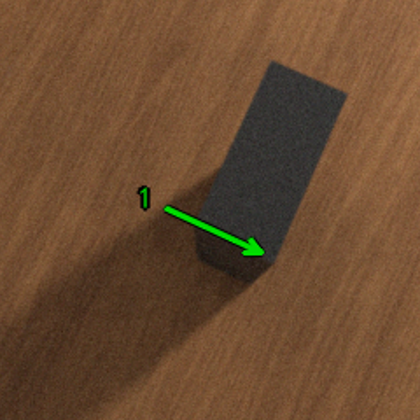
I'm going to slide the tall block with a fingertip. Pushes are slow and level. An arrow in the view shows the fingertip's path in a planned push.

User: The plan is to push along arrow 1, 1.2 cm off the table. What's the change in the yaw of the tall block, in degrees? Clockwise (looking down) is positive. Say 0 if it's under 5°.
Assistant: -49
